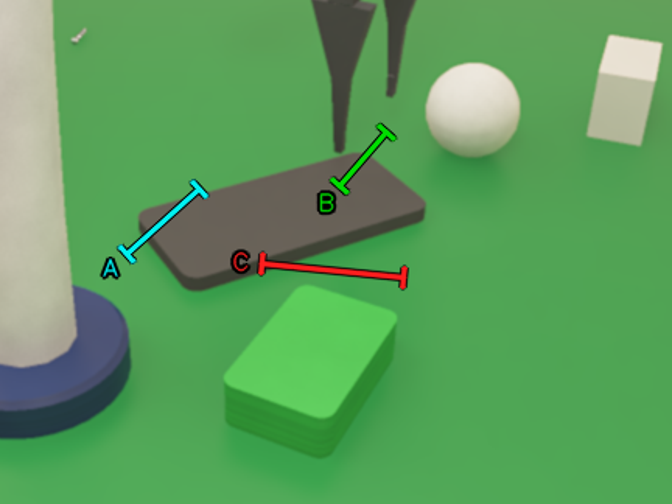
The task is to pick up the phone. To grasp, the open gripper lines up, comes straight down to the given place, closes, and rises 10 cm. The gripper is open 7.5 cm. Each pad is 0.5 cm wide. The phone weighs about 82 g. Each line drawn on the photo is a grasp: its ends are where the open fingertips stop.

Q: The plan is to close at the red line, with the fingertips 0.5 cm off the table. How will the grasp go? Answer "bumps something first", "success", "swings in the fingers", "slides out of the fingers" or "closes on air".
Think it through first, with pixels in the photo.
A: Open fingertips: (262, 263) and (403, 277)
Way in: a finger hits the phone at (261, 256).
Answer: bumps something first
